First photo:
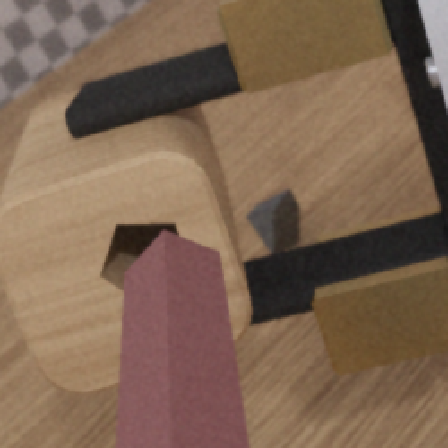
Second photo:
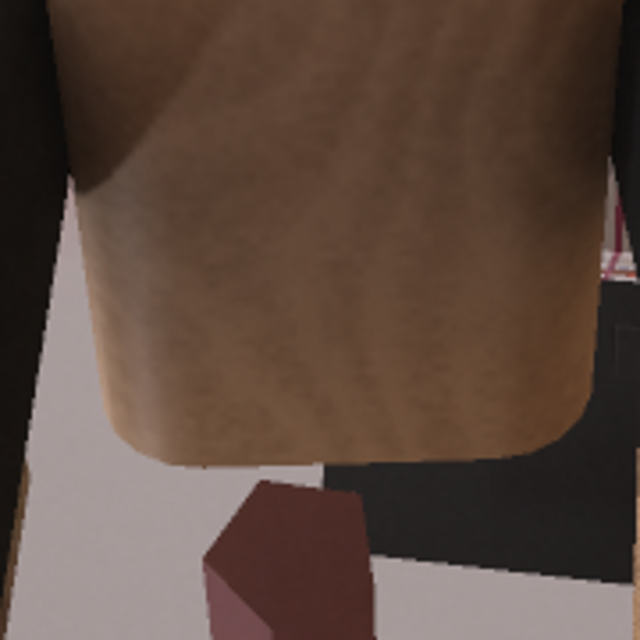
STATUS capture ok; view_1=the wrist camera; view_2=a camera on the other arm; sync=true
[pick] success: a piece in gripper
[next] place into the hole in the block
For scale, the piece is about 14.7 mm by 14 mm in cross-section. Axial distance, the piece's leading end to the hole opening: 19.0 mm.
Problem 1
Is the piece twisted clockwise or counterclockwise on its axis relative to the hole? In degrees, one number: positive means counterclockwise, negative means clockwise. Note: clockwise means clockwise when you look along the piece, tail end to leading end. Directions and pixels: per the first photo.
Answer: -23
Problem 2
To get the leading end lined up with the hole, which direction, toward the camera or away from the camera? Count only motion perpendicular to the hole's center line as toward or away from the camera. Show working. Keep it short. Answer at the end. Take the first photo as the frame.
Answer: The first photo: leading end at (175,276), hole at (146,261)
The second photo: leading end at (293,547), hole at (326,330)
Let g be the gap along the axis, d the offset away from the first photo's camera, and s the offset to the right in the first photo
s ≈ 4.6 mm
In the first photo it looks 2.3 mm out along the axis: 0.37 g + 0.93 d - 0.03 s = 2.3
In the second photo it looks 17.5 mm out along the axis: 0.71 g - 0.2 d + 0.68 s = 17.5
Solving: g = 18.9 mm, d = -4.9 mm
So: away
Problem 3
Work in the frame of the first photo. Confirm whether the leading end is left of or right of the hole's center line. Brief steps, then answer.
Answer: Leading end at (175,276), hole at (146,261)
Gap along the axis ≈ 19.0 mm
Pushed straight in, it lands at (173,233)
Its miss has a component of 27.5 px right
Scale that way ≈ 6.02 px/mm
Offset = 27.5 / 6.02 = 4.6 mm
So: right
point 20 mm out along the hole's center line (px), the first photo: (146,309)
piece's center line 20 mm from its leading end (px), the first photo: (178,334)
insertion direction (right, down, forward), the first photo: [-0.02, -0.29, 0.96]
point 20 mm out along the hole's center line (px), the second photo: (332,497)
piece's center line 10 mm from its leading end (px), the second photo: (299,623)
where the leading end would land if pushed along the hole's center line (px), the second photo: (284,386)
